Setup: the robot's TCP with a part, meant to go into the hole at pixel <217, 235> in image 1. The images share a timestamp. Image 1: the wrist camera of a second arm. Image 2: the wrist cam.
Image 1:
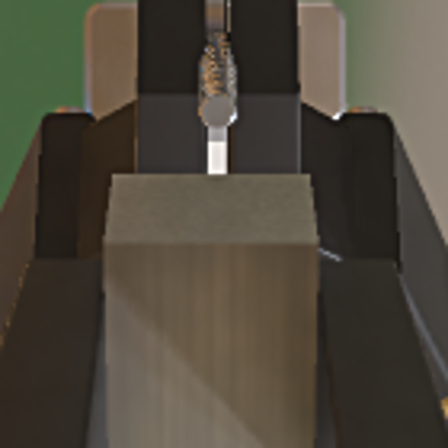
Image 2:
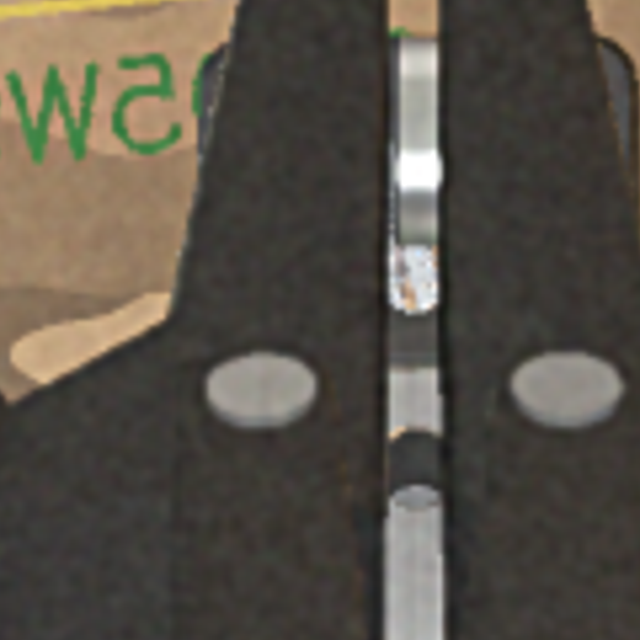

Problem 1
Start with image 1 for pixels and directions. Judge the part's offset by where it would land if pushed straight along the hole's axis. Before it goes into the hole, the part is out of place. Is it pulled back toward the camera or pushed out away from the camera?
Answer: Pulled back
